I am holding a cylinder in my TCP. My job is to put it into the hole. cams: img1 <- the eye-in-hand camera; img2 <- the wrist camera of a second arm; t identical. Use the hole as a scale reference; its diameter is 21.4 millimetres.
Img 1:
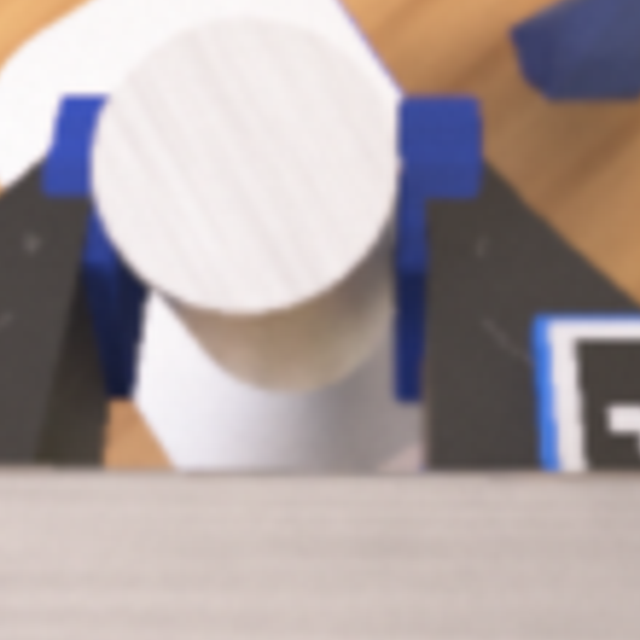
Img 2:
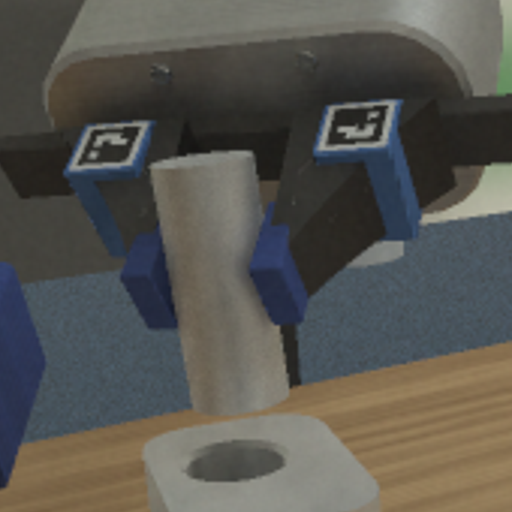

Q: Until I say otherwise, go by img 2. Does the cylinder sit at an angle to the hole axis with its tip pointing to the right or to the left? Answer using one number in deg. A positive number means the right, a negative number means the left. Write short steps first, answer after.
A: Tip at [241, 399]
50 mm back along its center line: [203, 170]
If it were straight, that would be at [219, 169]
The difference has a component of 15.6 px to the left
At about 4.95 px/mm, that's 15.6 / 4.95 = 3.2 mm
Its back end leans asin(3.2 / 50) = 4° that way, so its tip points to the right
So: +4

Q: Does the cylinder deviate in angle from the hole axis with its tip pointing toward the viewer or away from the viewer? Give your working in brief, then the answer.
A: If it were straight, the cylinder would be seen about 71° from end-on
It's seen about 73° from end-on
Its back end leans 73 - 71 = 2° away from the viewer, so its tip points toward the viewer
So: toward

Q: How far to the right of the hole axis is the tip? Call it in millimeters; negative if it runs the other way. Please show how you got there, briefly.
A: Tip at [241, 399], hole at [235, 460]
Gap along the axis ≈ 11.6 mm
Pushed straight in, it lands at [246, 448]
Its miss has a component of 11.8 px to the right
Scale that way ≈ 4.63 px/mm
Offset = 11.8 / 4.63 = 2.5 mm
So: +2.5

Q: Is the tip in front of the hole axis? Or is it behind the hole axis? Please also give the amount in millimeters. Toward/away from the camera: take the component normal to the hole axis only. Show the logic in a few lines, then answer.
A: Img 2: tip at [241, 399], hole at [235, 460]
Img 1: tip at [287, 288], hole at [302, 245]
Let g be the gap along the axis, d the offset away from img 2's camera, and s the offset to the right in img 2
s ≈ 2.5 mm
In img 2 it looks 13.1 mm out along the axis: 0.93 g + 0.37 d = 13.1
In img 1 it looks -3.0 mm out along the axis: 0.23 g - 0.96 d + 0.14 s = -3.0
Solving: g = 11.6 mm, d = 6.3 mm
So: 6.3 mm behind

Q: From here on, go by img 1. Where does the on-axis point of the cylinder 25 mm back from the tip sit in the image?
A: [271, 238]

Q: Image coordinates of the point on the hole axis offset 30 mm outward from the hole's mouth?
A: [262, 179]

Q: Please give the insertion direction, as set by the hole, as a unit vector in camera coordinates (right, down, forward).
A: [0.06, 0.18, 0.98]

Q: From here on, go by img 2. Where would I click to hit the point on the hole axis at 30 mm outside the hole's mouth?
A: [222, 327]

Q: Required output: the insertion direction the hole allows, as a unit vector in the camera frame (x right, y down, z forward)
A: [0.03, 0.94, 0.34]

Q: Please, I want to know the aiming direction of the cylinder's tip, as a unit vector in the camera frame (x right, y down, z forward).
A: [0.10, 0.94, 0.32]

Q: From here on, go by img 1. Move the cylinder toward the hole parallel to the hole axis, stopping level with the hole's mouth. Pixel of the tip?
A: [301, 307]
